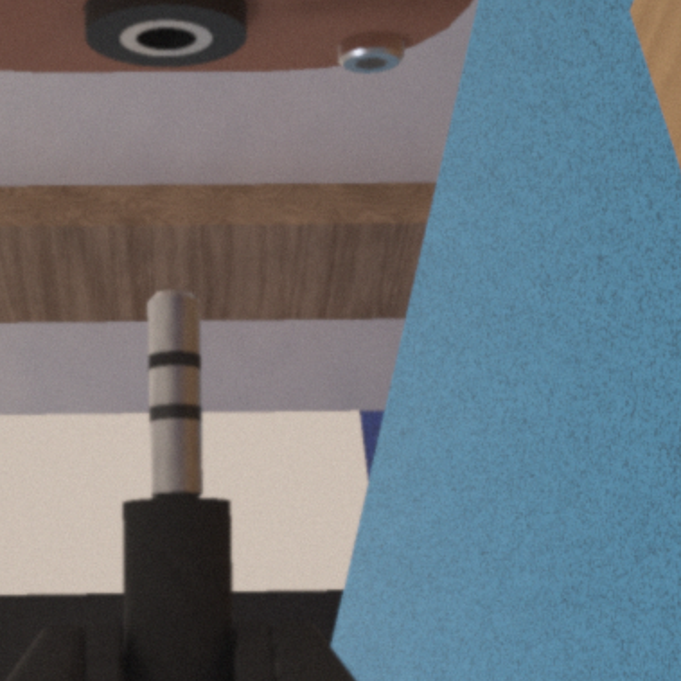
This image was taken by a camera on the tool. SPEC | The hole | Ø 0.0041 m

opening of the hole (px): (166, 38)
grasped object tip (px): (173, 294)
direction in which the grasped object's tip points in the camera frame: [-0.02, -1.00, 0.07]
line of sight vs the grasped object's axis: 75 deg
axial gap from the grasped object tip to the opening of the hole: 17.0 mm
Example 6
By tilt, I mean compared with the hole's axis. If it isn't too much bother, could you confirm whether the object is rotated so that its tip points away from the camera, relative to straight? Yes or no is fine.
Yes
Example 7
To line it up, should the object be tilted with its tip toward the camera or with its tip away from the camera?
Tilt it 6° with its tip toward the camera.
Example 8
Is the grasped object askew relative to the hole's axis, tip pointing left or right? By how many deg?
0 deg
